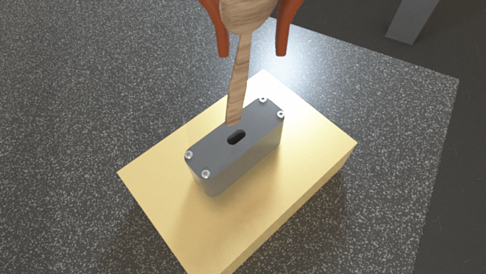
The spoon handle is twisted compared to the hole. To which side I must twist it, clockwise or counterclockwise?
Counterclockwise
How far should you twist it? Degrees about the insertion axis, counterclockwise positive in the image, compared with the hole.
+15.1
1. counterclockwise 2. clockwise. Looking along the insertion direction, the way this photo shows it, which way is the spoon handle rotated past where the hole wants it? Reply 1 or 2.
2
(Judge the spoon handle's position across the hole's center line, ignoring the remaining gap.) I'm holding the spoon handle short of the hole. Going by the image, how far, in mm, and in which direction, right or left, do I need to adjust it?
2 mm, right
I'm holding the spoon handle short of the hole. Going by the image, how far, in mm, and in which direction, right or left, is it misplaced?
2 mm, left
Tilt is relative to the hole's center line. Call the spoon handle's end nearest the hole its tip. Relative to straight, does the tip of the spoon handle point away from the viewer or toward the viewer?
away
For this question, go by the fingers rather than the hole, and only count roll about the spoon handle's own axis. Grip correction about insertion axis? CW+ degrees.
+26.5°
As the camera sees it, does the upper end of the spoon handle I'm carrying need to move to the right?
No
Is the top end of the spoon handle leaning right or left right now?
Right
